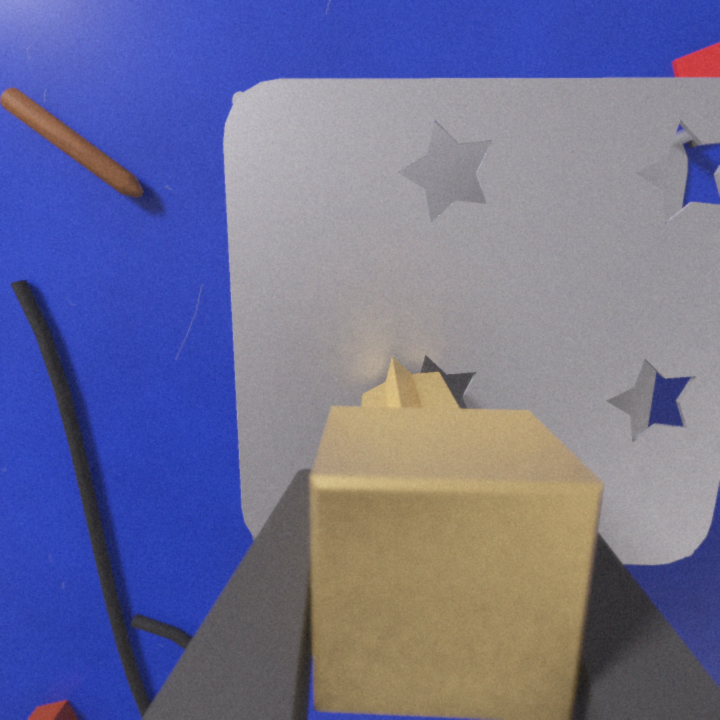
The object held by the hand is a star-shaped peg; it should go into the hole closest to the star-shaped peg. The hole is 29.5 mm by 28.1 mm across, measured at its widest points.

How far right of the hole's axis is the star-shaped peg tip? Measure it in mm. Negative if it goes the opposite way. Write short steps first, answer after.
Tip at (404, 394), hole at (437, 397)
Gap along the axis ≈ 5.7 mm
Pushed straight in, it lands at (402, 390)
Its miss has a component of 30.6 px left
Scale that way ≈ 2.98 px/mm
Offset = 30.6 / 2.98 = 10.3 mm
So: -10.3

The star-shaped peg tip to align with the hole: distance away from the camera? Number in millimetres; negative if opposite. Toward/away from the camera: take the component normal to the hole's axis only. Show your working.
Tip at (404, 394), hole at (437, 397)
Gap along the axis ≈ 5.7 mm
Pushed straight in, it lands at (402, 390)
Its miss has a component of 17.7 px toward the camera
Scale that way ≈ 2.84 px/mm
Offset = 17.7 / 2.84 = 6.2 mm
So: 6.2

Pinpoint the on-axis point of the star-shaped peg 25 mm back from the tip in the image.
(409, 421)

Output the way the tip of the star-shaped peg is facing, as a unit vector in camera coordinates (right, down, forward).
[0.04, -0.21, 0.98]

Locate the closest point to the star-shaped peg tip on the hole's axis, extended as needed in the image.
(440, 402)

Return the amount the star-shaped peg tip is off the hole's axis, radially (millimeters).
12.0
